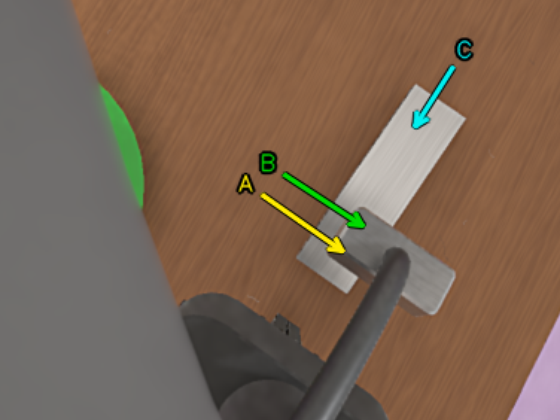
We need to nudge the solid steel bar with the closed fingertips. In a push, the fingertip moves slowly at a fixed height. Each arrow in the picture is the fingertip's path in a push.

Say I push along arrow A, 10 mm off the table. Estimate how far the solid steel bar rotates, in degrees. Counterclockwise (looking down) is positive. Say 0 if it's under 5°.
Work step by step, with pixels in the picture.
The push goes from (263, 195) to (342, 250).
In the picture, it goes mostly right.
The center of mass is at (379, 187).
The push's line passes below the center of mass.
Pushing right, below the center of mass, turns it counterclockwise.
Answer: 22
